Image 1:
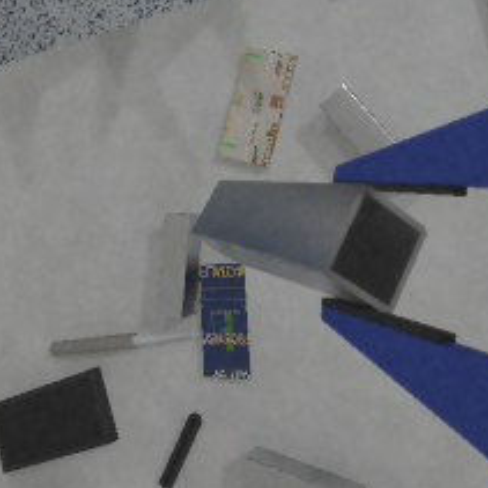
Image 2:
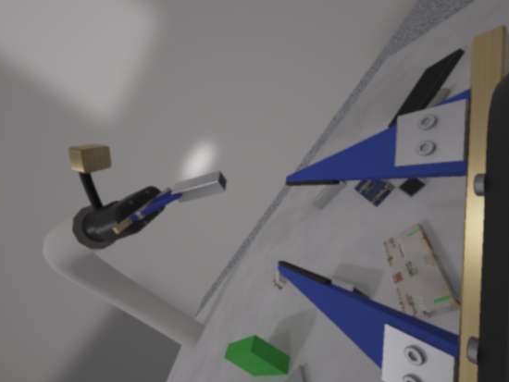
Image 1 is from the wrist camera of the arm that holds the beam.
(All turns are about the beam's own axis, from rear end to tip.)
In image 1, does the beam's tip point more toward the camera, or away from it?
away
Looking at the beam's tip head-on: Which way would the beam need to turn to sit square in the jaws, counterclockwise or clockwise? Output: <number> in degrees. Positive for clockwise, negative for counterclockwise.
25
